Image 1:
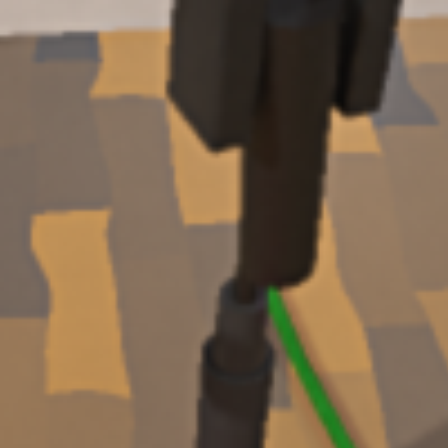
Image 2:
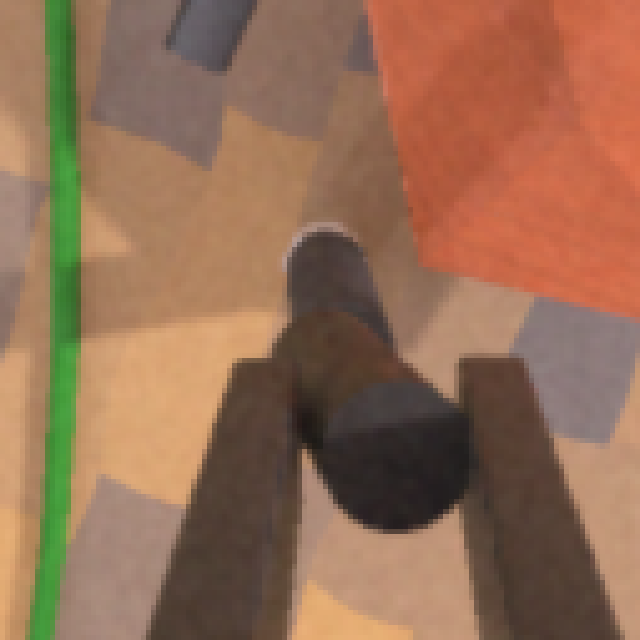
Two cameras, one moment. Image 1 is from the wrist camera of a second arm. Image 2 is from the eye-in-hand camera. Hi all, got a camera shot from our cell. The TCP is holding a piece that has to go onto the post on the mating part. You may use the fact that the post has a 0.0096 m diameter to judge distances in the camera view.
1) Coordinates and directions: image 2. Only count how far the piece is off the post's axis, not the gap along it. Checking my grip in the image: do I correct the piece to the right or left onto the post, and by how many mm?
Right, 3 mm

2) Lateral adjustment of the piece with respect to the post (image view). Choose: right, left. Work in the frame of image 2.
Right

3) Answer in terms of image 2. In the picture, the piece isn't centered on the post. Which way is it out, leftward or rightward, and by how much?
Leftward, 3 mm

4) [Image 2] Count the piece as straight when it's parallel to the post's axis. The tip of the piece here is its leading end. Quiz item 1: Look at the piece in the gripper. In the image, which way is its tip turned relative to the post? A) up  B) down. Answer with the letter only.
B

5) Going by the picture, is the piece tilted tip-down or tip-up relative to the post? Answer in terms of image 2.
tip-down

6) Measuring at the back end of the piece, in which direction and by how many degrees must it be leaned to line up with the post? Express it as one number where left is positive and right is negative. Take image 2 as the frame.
+5°

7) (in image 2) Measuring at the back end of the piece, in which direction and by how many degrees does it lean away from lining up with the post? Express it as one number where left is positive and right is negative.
-5°

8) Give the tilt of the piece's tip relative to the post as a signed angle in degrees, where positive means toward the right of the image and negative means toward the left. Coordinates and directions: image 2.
-5°

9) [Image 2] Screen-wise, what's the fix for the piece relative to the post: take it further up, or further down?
Take it further down on the screen.

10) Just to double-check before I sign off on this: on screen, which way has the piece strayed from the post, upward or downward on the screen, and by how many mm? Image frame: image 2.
Upward, 4 mm
